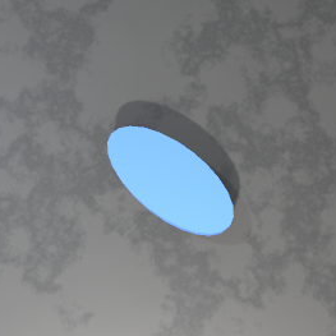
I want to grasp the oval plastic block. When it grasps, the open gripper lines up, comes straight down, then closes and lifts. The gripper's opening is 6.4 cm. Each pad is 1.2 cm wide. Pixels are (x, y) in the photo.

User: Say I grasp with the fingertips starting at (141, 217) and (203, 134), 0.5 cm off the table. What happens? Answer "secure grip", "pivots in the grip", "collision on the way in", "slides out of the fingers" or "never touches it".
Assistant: secure grip
